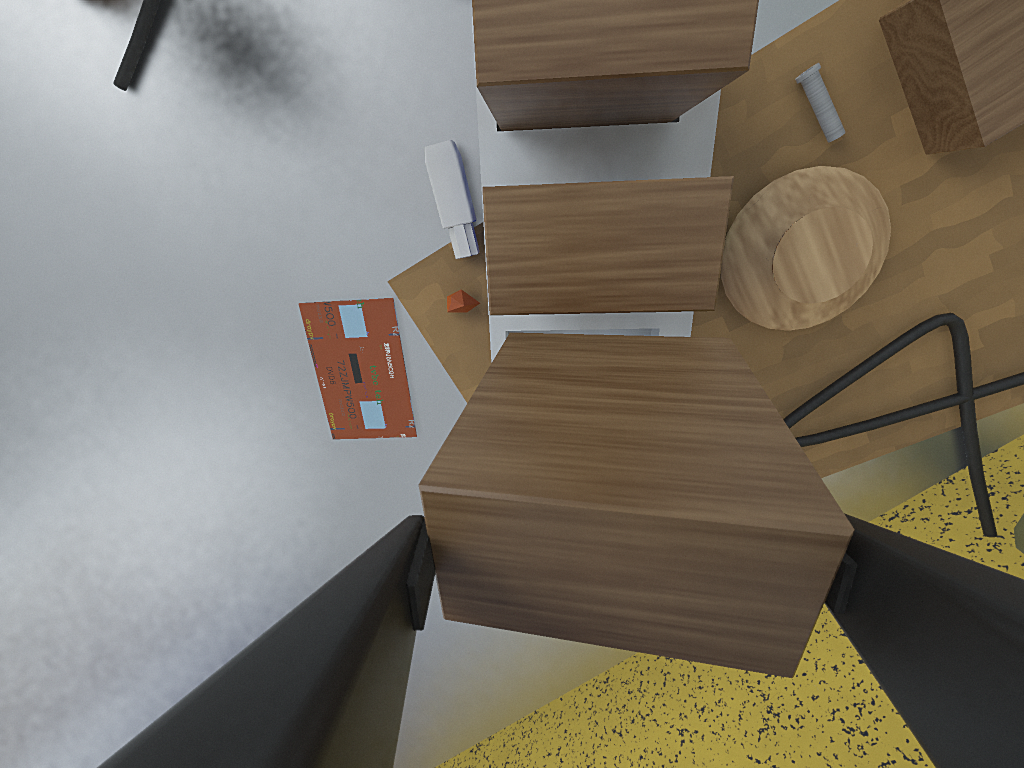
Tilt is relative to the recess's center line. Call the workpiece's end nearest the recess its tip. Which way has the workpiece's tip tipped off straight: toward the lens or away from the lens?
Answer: Toward the lens, by 2°.
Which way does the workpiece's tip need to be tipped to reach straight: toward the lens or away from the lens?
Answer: Away from the lens, by 2°.
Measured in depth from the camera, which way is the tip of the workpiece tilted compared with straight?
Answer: Toward the camera
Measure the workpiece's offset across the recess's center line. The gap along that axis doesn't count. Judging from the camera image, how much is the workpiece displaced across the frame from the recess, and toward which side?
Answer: 7.6 mm toward the right
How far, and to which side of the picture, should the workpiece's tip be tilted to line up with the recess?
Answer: 9° to the left
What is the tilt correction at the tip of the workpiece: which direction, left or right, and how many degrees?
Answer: Left, 9°
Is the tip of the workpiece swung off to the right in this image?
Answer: Yes.
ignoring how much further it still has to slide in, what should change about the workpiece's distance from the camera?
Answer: make it farther
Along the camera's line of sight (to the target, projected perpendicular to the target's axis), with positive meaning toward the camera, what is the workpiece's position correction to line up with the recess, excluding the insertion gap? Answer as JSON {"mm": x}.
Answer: {"mm": -10.6}
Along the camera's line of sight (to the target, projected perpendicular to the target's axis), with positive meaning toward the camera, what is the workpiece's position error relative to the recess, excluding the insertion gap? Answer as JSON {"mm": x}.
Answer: {"mm": 10.6}
